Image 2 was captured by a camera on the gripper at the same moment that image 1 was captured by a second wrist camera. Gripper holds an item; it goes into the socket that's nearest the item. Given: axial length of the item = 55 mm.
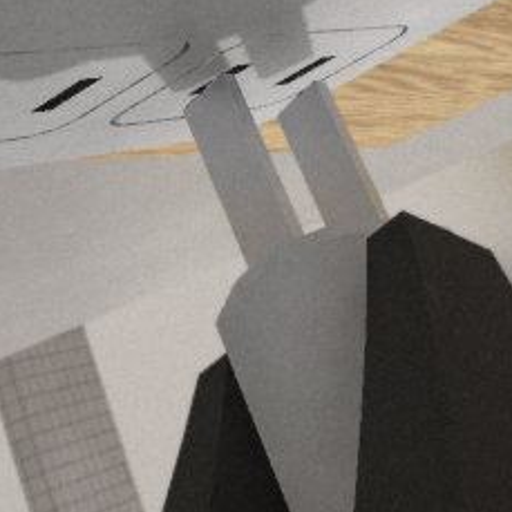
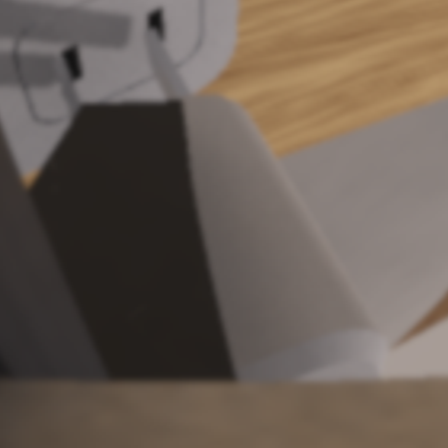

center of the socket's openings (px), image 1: (263, 75)
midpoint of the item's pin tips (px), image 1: (254, 93)
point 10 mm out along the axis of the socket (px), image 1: (298, 169)
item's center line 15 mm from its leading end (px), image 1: (314, 226)
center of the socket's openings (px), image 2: (114, 45)
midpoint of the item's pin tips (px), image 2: (106, 60)
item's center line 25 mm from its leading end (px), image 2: (167, 191)
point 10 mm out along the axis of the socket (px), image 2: (148, 97)
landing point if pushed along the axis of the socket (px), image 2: (101, 52)
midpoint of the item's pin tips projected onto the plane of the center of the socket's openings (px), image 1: (248, 77)
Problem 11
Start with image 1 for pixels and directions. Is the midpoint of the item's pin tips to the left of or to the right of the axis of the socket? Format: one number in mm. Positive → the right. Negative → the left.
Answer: -1.5
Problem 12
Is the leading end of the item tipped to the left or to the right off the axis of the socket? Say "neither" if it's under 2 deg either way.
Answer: left
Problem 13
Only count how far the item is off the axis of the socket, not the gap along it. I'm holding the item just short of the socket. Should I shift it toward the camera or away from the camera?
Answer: I should shift it away from the camera.
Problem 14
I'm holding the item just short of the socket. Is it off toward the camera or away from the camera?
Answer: It's off toward the camera.
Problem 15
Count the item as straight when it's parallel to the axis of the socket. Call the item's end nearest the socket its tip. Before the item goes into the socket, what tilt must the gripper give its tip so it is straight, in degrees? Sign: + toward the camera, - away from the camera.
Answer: +14°
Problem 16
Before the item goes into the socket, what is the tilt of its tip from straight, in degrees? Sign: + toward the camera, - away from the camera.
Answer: -14°
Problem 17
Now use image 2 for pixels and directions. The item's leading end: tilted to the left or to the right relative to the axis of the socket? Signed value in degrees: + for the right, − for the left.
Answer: 5
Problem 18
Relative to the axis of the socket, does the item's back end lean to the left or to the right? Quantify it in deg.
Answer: left, 5 deg
